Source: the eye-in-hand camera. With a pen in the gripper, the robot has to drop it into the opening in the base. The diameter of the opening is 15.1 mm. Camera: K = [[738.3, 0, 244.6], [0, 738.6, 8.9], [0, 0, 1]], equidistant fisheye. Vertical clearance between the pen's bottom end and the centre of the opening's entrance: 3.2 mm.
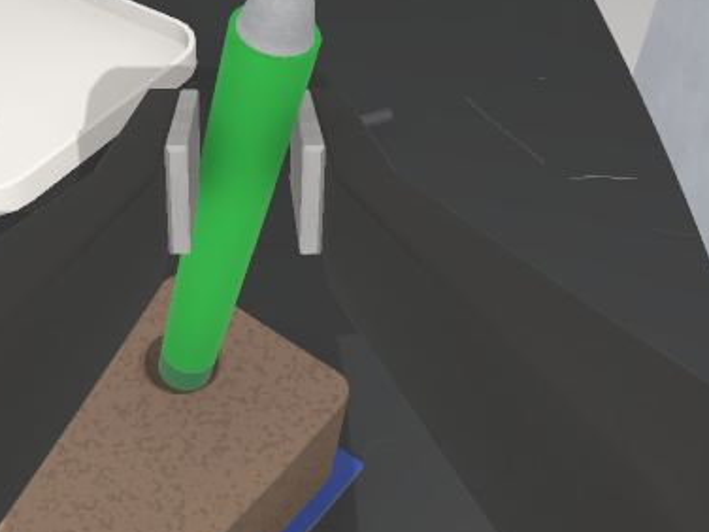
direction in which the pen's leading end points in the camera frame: [-0.18, 0.79, 0.59]
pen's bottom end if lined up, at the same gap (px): [179, 350]
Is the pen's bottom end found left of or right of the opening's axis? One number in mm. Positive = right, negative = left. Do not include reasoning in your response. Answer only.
+0.4
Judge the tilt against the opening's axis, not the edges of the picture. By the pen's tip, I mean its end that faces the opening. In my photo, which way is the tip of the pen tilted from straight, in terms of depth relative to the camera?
Away from the camera
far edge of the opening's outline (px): [176, 328]
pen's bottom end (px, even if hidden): [184, 369]
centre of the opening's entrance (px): [181, 358]
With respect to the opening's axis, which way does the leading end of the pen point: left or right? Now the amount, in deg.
left, 10°
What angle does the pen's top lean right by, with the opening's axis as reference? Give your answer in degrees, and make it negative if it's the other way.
+10
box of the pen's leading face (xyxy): [163, 350, 205, 387]
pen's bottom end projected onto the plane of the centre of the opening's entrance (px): [185, 376]
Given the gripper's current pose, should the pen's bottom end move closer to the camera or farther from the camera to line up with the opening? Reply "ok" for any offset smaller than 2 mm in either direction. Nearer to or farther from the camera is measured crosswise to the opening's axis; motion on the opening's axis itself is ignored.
farther
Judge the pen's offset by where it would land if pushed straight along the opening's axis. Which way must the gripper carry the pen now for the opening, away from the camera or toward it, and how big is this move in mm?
Away from the camera, 4.4 mm.
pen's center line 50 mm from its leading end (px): [225, 220]
